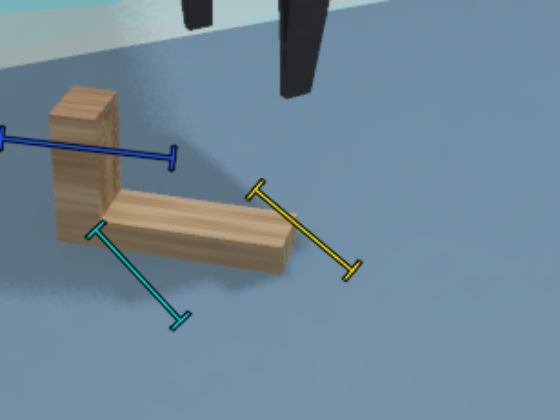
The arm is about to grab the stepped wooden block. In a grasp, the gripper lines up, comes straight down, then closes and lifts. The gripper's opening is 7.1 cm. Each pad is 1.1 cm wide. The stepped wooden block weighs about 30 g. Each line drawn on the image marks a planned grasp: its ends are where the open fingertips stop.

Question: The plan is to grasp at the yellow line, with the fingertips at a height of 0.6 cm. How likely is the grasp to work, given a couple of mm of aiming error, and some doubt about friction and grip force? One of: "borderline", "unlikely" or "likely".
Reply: unlikely
